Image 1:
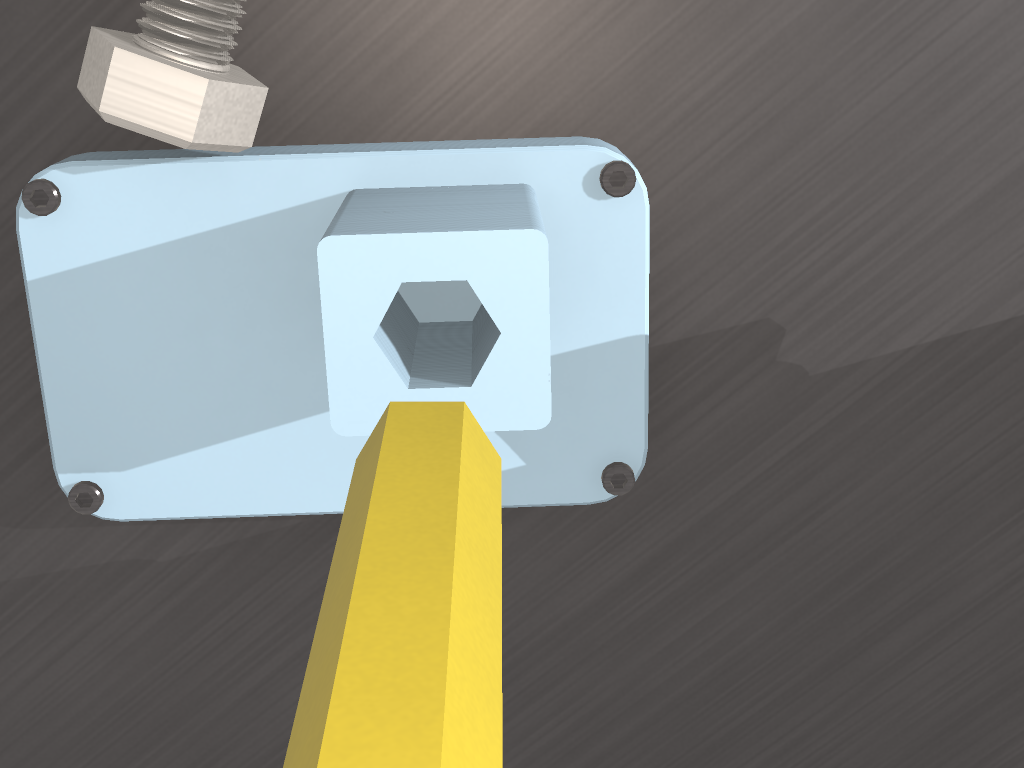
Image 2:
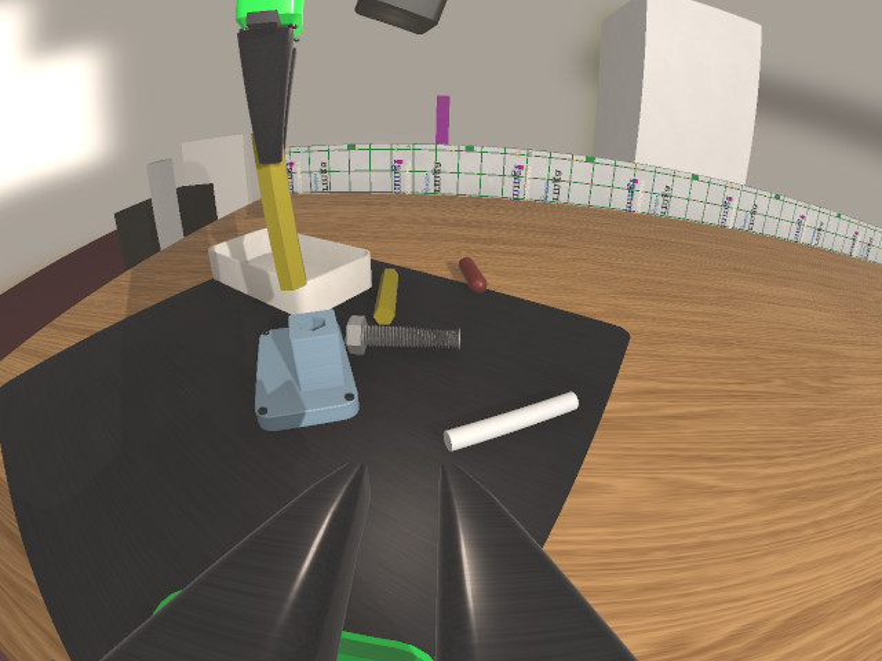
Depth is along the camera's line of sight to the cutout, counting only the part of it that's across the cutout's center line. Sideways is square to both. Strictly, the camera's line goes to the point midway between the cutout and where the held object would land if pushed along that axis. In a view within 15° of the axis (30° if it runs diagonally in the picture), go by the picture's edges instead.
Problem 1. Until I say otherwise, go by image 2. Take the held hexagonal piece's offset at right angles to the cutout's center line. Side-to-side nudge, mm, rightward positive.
8 mm
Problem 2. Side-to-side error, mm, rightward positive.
-8 mm
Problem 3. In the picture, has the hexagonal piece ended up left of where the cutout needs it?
Yes
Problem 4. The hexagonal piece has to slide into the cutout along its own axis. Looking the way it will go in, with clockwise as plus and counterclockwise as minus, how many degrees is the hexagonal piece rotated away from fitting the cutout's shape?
+1.6°
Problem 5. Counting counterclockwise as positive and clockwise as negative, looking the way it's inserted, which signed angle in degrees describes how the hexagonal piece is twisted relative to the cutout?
-1.6°
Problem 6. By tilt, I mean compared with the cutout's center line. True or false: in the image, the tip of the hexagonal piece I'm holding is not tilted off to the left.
True
